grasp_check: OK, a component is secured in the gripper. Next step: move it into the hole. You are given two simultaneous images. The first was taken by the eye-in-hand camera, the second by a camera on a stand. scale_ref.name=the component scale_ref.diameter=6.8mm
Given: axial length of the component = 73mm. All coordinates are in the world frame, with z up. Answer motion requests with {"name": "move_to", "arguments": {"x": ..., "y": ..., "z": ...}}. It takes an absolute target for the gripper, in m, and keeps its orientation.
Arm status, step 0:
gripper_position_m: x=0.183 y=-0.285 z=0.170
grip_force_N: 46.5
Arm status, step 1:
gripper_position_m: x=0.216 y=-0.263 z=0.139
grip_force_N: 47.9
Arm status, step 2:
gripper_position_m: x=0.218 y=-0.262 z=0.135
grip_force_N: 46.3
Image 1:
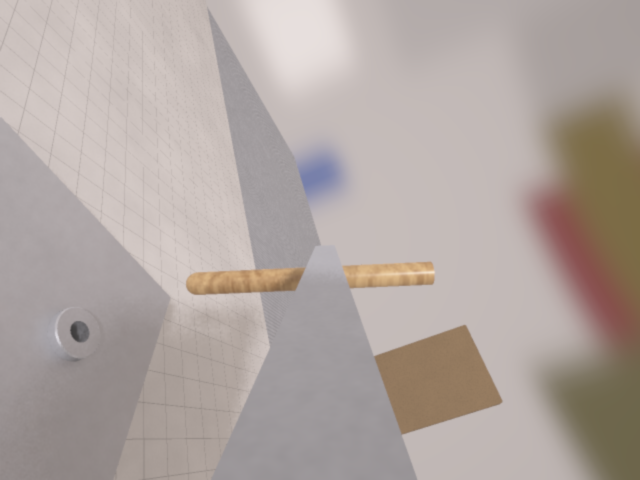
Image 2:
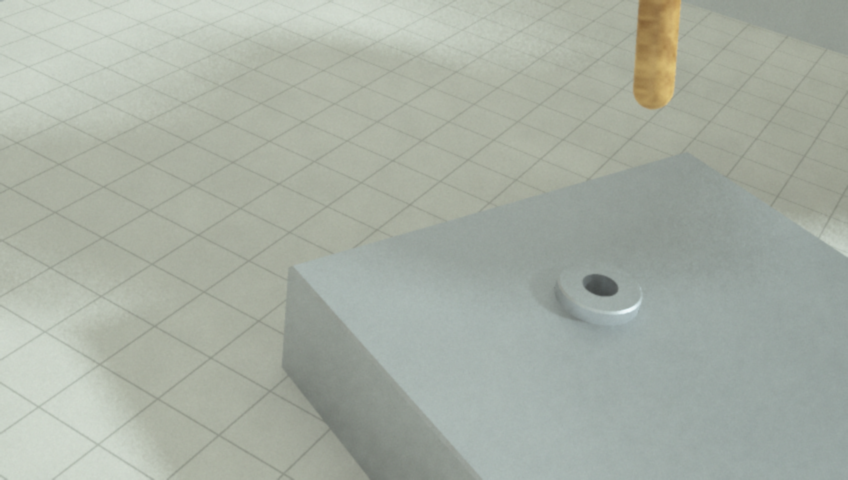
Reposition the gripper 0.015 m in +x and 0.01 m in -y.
{"name": "move_to", "arguments": {"x": 0.233, "y": -0.272, "z": 0.135}}

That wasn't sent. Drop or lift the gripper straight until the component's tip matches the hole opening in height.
{"name": "move_to", "arguments": {"x": 0.218, "y": -0.262, "z": 0.096}}

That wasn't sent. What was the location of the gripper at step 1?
x=0.216 y=-0.263 z=0.139
